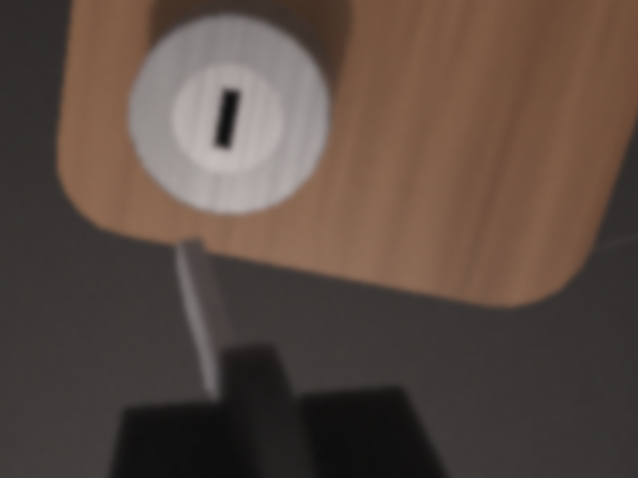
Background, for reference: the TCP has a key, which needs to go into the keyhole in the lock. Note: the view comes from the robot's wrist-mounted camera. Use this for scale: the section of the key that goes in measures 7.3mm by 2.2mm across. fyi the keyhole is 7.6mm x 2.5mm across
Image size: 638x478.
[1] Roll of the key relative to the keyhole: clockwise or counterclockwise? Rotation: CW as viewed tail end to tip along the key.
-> Counterclockwise

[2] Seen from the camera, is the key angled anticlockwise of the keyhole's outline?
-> Yes

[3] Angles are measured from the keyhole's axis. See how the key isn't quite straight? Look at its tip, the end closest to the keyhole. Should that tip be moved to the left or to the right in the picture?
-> Right

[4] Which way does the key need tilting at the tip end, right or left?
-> Right

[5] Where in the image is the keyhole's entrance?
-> [227, 119]

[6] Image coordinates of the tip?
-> [188, 258]

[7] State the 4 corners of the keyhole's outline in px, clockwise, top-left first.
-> [222, 87], [242, 90], [231, 151], [211, 147]

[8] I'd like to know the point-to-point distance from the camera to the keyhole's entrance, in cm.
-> 17.1 cm

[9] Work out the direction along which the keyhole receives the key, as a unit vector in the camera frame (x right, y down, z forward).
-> [0.25, -0.51, 0.82]

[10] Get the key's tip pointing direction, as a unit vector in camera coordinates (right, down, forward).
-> [-0.04, -0.58, 0.82]

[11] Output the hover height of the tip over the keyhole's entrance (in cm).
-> 4.12

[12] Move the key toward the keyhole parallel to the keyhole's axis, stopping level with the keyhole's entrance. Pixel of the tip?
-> [242, 124]

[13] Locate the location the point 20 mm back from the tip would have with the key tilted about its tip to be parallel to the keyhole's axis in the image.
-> [150, 352]
